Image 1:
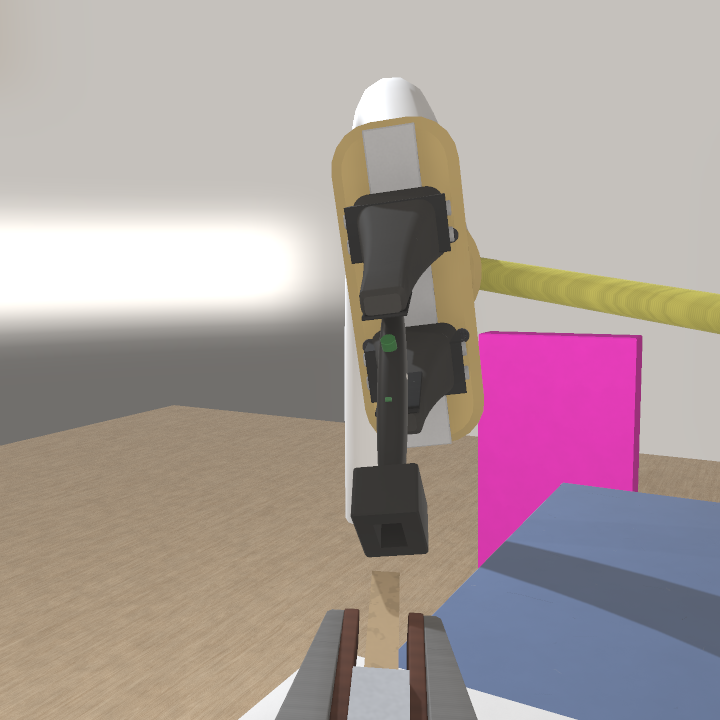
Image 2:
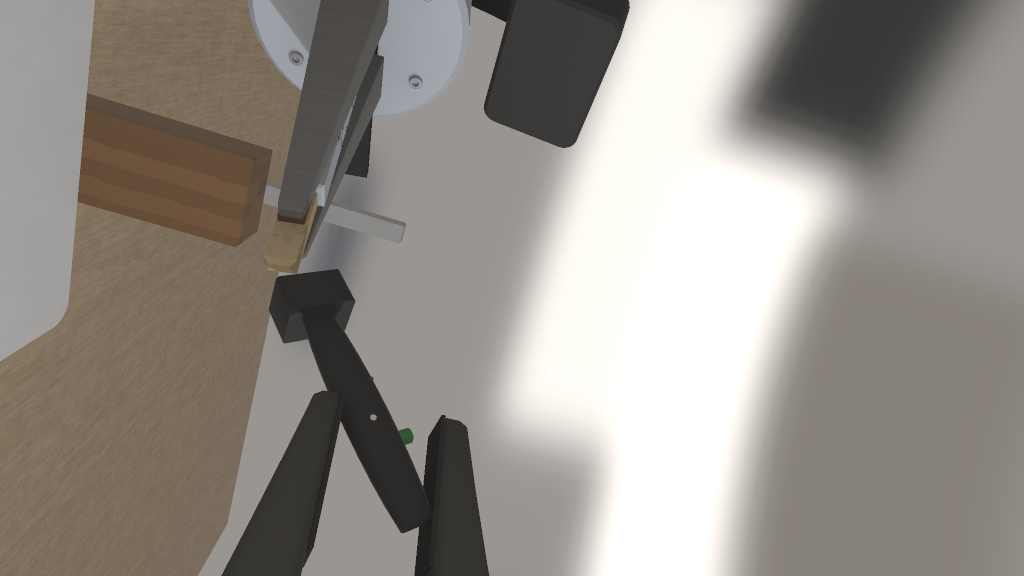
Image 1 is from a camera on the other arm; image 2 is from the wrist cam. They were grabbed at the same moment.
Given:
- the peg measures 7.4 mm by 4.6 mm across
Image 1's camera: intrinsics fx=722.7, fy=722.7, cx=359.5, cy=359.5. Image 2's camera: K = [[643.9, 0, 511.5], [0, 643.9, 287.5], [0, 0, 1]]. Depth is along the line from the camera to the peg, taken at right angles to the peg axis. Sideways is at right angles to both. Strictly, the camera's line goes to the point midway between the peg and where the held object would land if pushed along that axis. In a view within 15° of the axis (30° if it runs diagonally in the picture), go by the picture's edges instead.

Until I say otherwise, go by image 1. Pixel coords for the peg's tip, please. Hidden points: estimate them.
x=385, y=587
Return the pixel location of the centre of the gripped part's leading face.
x=390, y=535
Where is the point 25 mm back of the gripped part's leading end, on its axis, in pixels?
x=392, y=423
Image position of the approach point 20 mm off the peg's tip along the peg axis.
x=387, y=530
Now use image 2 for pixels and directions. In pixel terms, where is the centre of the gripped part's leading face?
x=303, y=289
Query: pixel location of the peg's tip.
x=279, y=268
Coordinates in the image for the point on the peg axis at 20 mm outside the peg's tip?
x=256, y=337
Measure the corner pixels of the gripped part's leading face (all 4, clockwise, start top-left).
x=275, y=275, x=339, y=267, x=328, y=301, x=267, y=310
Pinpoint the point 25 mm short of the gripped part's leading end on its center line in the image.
x=346, y=377
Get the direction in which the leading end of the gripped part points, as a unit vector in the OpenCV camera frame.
[-0.50, -0.73, 0.46]
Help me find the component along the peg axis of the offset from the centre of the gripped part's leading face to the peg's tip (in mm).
5.6 mm
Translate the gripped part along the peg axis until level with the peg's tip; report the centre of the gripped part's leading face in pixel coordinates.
x=308, y=271
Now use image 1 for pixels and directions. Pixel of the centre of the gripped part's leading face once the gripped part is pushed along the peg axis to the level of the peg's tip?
x=390, y=552
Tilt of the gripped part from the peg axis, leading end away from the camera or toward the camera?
Away
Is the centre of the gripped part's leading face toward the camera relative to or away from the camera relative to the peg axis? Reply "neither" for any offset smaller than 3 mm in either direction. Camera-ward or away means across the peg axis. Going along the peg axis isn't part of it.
Toward
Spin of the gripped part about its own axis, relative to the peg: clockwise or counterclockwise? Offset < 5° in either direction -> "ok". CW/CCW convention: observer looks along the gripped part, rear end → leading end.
Clockwise
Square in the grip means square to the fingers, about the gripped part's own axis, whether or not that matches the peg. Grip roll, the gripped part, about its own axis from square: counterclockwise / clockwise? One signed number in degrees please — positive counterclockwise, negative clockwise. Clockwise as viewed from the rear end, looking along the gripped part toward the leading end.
-0.1
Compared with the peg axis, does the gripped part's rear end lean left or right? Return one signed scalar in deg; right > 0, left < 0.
-1.5
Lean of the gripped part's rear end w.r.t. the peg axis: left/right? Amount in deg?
Left, 1.5°
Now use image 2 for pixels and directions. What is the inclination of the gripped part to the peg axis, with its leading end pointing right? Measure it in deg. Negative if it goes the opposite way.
-30.9
